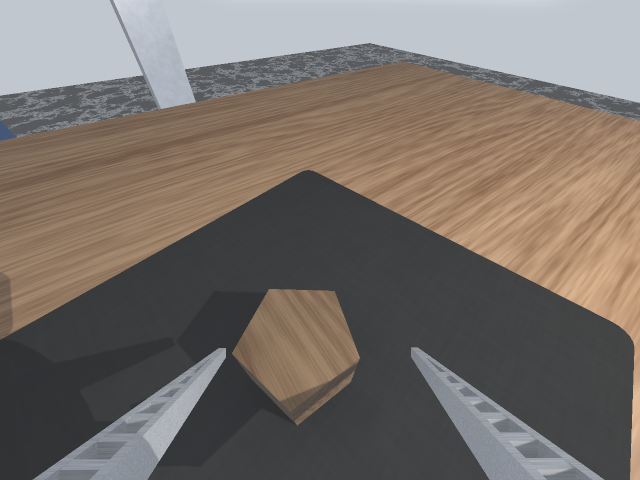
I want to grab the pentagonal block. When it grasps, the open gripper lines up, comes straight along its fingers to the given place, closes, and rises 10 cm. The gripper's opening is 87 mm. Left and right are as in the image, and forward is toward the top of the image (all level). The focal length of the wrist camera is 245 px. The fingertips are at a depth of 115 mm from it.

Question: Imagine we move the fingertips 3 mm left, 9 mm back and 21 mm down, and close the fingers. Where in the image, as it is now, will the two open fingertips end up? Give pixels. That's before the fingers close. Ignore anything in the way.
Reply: (226, 385) and (397, 384)

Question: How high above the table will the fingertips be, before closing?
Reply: 21 mm

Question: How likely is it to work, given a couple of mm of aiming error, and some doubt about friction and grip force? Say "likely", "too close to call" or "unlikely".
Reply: unlikely
